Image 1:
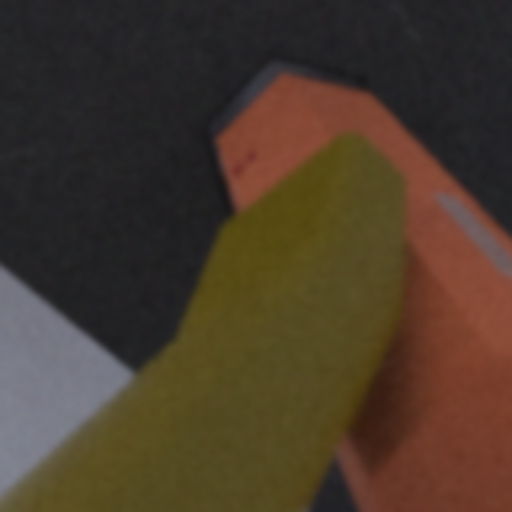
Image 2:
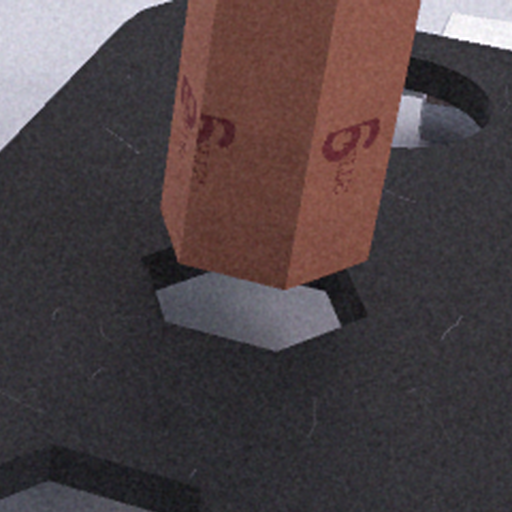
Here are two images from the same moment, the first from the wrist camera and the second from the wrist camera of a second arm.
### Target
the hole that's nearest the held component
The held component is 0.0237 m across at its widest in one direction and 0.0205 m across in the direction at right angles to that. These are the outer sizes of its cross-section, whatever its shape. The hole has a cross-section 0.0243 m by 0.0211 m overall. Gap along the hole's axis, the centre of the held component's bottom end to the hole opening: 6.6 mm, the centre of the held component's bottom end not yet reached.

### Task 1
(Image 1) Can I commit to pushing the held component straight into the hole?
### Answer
Yes. It's lined up and straight, so guide it straight in.

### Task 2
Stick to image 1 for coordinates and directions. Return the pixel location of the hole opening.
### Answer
(297, 147)

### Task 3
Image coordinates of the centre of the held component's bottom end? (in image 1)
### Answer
(305, 159)

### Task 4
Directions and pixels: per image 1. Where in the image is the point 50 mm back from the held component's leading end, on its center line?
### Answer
(398, 302)

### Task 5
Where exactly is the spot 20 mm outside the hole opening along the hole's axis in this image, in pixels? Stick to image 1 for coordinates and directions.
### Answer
(325, 192)

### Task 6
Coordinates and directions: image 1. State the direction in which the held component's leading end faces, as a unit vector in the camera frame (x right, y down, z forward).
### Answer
[-0.25, -0.29, 0.92]

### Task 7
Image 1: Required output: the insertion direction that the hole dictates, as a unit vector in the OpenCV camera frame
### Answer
[-0.25, -0.29, 0.92]

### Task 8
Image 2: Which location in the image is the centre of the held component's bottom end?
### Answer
(262, 233)

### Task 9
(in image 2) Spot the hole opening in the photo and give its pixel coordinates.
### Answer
(251, 286)

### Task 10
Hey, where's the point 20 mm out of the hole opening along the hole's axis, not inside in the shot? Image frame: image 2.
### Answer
(279, 122)

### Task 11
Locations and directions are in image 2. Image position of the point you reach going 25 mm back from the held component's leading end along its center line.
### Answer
(298, 18)

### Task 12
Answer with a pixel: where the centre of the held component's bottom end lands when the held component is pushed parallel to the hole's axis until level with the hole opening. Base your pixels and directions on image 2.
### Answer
(253, 285)

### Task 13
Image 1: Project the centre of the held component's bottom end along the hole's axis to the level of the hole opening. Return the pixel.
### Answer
(297, 146)

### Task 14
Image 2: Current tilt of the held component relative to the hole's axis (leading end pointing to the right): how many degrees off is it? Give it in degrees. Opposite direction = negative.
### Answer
0
